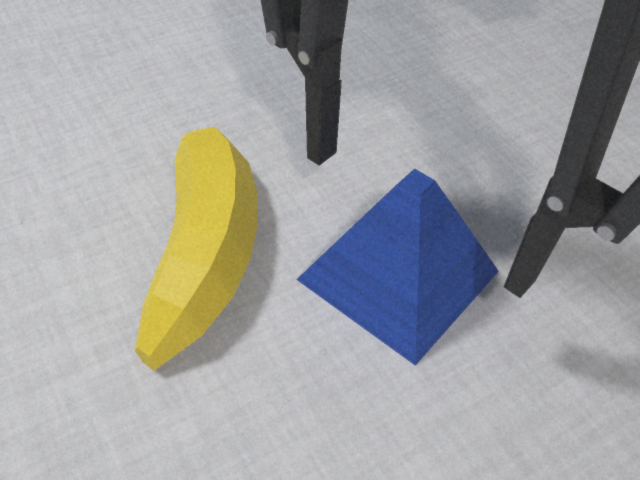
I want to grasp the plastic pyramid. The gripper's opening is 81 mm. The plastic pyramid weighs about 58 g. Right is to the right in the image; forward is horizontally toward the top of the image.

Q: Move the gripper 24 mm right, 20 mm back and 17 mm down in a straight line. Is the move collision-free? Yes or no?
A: No
